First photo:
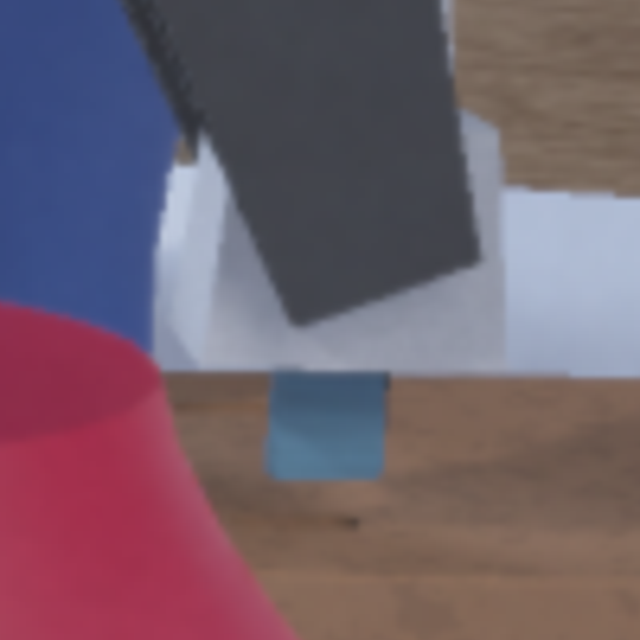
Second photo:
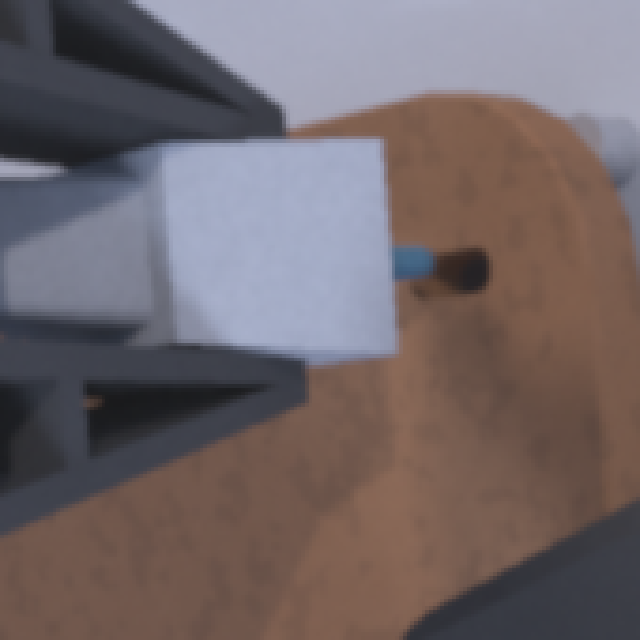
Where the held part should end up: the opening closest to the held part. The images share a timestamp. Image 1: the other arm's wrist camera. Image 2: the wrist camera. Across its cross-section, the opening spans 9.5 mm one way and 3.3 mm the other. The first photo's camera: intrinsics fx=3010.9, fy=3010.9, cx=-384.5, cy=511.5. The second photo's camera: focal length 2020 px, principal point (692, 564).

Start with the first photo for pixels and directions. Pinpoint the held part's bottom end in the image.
(323, 476)

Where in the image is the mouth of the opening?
(295, 521)

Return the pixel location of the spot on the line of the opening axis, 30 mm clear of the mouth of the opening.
(325, 105)

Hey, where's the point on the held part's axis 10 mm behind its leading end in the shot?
(333, 339)

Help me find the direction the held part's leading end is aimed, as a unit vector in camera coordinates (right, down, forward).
[-0.01, 0.96, 0.27]

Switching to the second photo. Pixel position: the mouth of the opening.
(449, 274)

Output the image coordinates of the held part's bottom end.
(399, 266)

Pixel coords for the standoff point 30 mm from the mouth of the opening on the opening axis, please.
(97, 267)

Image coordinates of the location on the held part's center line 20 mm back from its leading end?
(168, 261)

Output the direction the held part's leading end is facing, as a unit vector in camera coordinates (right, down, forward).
[0.67, -0.09, 0.74]

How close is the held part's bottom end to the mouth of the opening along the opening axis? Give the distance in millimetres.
3.6 mm

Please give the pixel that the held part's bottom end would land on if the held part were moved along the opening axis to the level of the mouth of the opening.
(435, 267)

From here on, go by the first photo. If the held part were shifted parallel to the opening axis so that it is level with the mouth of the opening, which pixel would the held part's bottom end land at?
(319, 524)

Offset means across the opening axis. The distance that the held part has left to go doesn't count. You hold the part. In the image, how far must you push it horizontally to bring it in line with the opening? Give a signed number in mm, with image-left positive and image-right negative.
+1.7 mm

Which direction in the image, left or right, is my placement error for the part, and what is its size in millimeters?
Right, 1.7 mm
